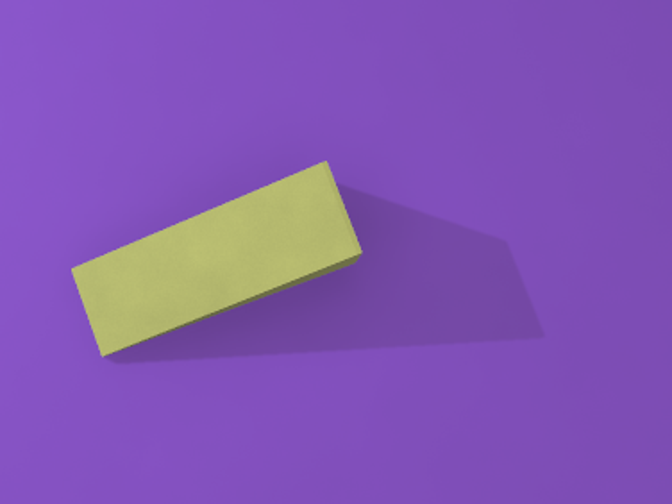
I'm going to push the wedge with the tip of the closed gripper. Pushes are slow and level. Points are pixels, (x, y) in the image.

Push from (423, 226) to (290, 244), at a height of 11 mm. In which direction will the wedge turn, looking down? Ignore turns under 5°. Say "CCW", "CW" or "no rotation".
no rotation
